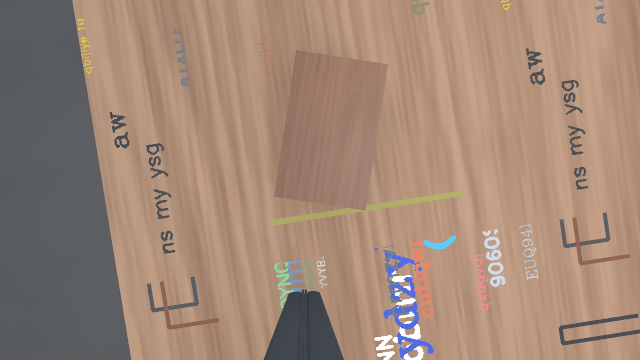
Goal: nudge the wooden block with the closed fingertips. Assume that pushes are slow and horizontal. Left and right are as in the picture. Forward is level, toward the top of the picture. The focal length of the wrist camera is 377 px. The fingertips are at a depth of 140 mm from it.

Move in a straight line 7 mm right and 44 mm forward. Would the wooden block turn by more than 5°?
No

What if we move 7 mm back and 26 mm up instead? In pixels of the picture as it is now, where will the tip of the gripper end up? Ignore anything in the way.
(302, 353)
